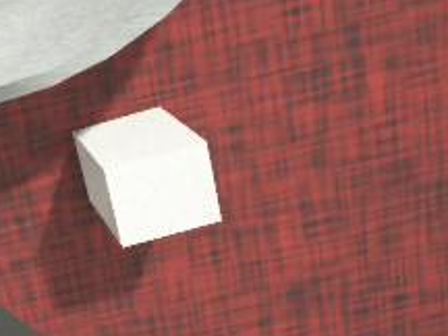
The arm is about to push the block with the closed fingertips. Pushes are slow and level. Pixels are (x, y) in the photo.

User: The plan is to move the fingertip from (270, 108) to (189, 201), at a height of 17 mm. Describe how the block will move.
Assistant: It slides, and turns clockwise by about 20° (seen from above).
